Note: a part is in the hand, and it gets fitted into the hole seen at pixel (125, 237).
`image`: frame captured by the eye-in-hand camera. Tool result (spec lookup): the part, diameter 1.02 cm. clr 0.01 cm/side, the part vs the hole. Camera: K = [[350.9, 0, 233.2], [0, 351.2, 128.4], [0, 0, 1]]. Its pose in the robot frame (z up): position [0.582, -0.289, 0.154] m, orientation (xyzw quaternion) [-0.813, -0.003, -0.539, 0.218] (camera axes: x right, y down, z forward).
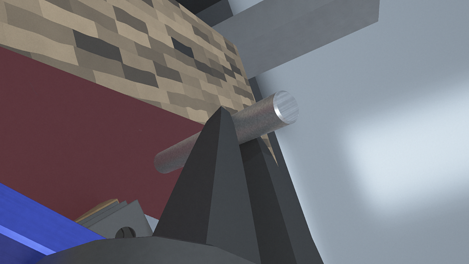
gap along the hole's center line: 21.7 mm
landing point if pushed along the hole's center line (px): (144,167)
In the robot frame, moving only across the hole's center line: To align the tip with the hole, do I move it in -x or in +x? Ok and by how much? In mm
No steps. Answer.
5.4 mm -x
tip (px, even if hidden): (163,162)
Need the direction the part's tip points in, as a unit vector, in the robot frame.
[0.49, 0.16, -0.86]
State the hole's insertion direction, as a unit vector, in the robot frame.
[0.47, 0.25, -0.85]
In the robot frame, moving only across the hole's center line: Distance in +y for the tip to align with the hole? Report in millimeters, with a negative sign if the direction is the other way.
-32.2
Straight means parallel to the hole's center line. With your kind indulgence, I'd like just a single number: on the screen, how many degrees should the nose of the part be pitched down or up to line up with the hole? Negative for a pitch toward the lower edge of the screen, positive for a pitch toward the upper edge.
+5.0°
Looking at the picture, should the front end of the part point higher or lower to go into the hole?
higher
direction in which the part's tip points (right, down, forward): [-0.59, 0.27, 0.76]
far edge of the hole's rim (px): (136,236)
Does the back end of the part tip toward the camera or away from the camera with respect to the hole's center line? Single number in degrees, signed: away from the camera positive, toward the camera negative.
-0.7
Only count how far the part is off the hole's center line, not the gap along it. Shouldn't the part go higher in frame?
No
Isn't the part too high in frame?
Yes
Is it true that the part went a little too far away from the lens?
Yes
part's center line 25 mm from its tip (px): (189,150)
